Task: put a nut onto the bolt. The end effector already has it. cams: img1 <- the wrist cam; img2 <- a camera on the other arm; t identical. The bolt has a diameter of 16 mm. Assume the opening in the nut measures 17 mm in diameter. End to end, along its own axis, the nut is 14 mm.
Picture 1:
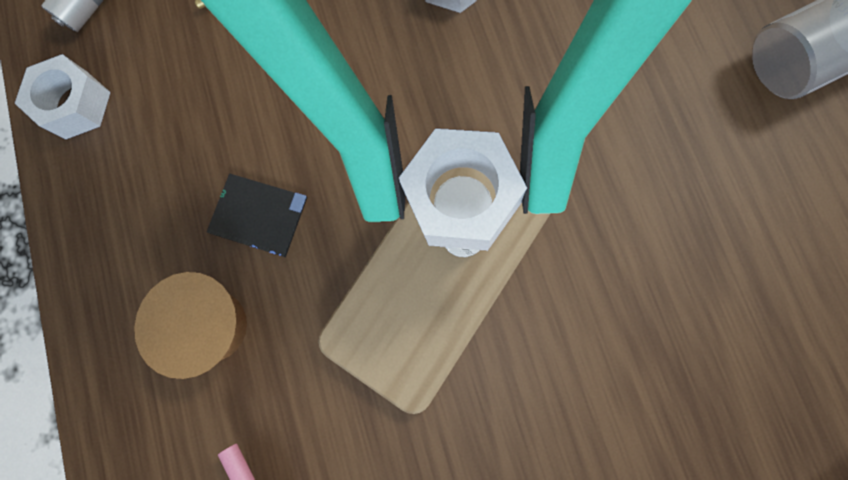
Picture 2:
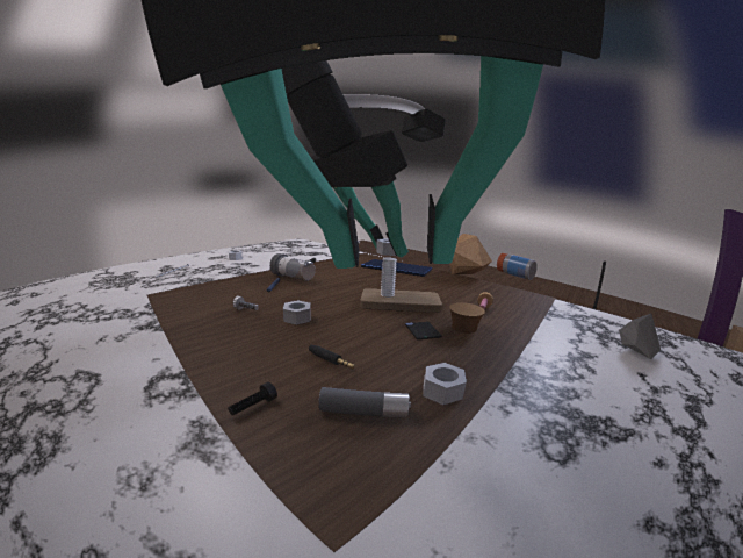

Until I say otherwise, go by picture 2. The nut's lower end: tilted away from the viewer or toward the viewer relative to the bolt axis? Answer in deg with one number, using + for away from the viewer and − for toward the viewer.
0
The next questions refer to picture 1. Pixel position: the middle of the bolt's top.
(462, 203)
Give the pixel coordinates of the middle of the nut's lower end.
(462, 198)
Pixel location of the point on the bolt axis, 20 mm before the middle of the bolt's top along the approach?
(461, 181)
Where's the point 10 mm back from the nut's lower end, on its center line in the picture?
(462, 187)
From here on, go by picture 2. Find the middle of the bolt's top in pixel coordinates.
(389, 259)
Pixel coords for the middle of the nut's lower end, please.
(390, 253)
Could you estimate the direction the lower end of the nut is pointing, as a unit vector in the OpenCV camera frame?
[-0.04, 0.96, 0.28]
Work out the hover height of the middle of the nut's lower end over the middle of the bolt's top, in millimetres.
6.2
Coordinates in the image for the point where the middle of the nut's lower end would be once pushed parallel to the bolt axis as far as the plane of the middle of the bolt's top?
(389, 258)
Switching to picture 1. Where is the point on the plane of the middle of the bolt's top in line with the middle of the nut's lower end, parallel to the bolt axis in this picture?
(462, 204)
